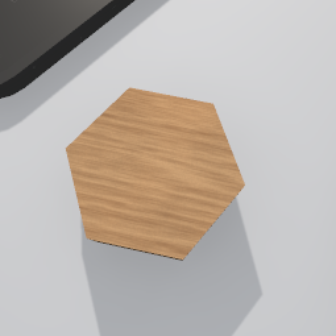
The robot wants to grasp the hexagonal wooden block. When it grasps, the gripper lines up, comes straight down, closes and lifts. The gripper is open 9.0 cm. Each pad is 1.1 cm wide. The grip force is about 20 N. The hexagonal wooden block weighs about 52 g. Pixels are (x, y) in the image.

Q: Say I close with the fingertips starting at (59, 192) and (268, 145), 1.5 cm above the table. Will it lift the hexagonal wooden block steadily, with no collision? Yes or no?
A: Yes
